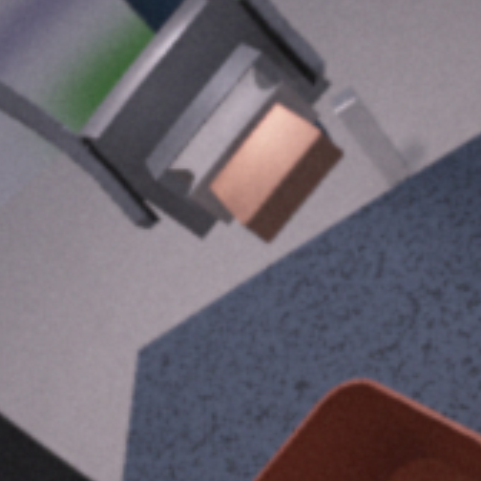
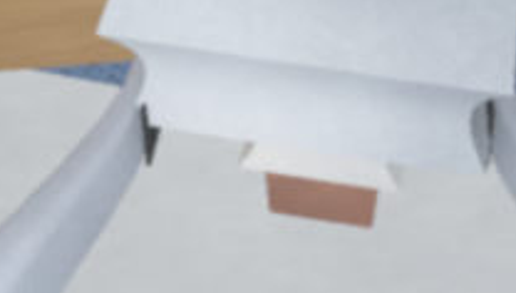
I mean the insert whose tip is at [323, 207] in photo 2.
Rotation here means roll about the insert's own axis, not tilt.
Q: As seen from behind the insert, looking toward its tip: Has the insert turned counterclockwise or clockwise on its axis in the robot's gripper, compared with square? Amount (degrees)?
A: 10° clockwise
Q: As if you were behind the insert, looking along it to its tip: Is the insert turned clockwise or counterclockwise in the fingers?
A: Clockwise
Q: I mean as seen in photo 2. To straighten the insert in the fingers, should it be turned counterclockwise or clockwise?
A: Counterclockwise
